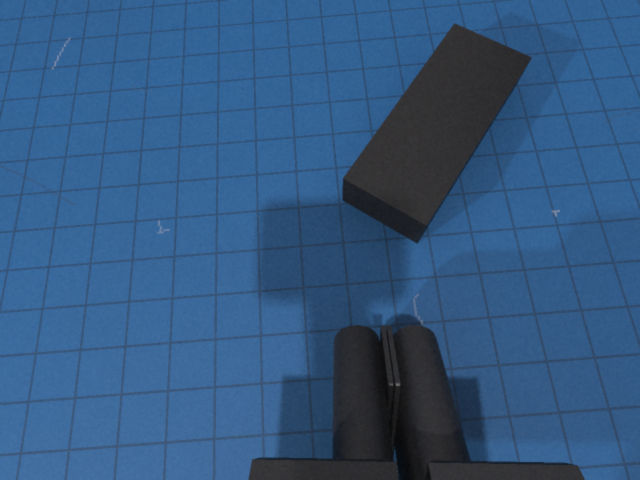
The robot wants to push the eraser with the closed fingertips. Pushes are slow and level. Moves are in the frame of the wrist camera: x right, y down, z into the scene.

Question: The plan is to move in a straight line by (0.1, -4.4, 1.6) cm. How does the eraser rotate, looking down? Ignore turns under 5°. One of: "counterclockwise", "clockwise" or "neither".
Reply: clockwise

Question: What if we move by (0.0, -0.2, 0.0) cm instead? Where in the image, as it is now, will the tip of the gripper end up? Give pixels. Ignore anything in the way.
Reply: (383, 354)

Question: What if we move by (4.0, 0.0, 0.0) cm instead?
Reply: (562, 363)
